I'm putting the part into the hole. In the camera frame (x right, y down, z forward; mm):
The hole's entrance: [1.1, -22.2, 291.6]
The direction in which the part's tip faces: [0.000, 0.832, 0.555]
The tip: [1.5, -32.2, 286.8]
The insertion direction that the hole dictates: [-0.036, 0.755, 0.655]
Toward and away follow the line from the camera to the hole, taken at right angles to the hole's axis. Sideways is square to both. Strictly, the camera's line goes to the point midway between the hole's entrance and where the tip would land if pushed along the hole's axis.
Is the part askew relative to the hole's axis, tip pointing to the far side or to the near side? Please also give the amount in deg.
Near side, 7 degrees
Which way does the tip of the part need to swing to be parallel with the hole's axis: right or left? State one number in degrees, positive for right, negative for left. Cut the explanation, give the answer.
-2
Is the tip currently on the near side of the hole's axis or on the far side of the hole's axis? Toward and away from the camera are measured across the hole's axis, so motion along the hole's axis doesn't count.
Far side
